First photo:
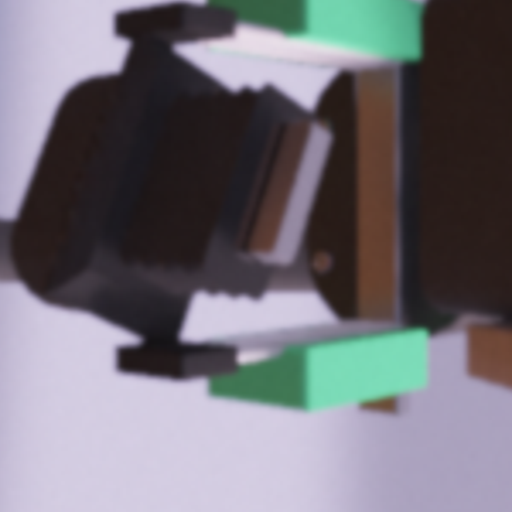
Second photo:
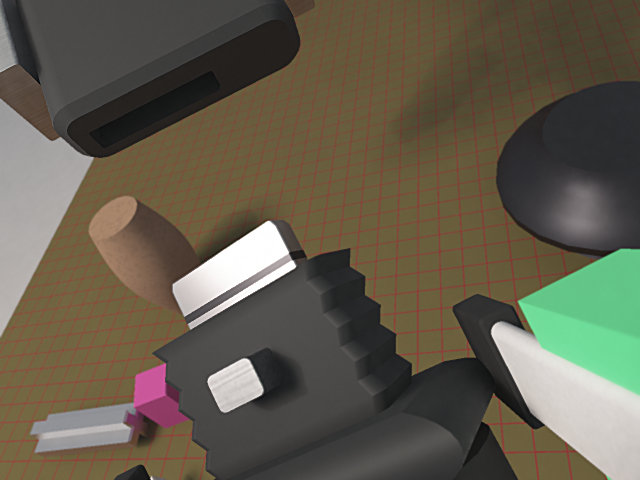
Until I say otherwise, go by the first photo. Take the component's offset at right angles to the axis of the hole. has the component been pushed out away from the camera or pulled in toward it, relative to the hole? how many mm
pulled in toward the camera, 6.9 mm

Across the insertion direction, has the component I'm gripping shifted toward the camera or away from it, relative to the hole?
It has shifted toward the camera.

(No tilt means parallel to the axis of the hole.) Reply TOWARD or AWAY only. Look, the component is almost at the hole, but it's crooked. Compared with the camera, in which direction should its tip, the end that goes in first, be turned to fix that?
TOWARD

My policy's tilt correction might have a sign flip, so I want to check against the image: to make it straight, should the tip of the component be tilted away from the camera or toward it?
The tip should be tilted toward the camera.

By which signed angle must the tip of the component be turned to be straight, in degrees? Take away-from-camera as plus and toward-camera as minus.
-16°
